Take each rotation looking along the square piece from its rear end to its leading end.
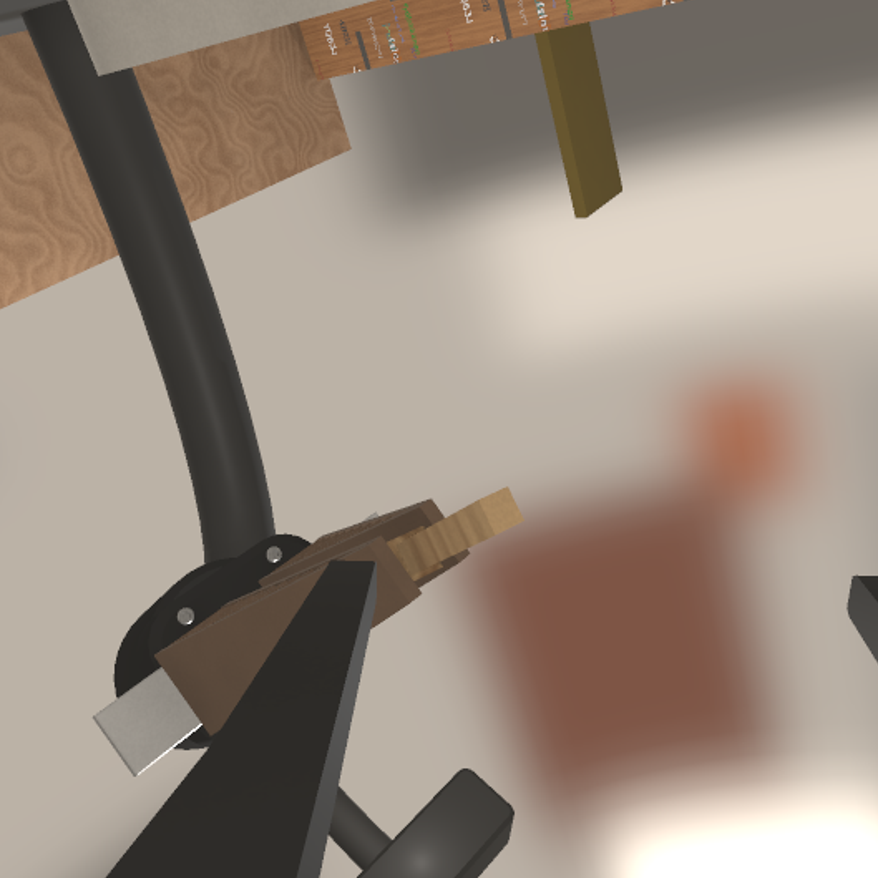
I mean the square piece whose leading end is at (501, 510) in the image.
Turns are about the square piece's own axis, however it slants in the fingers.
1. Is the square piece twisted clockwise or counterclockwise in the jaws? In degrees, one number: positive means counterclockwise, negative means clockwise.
11.3
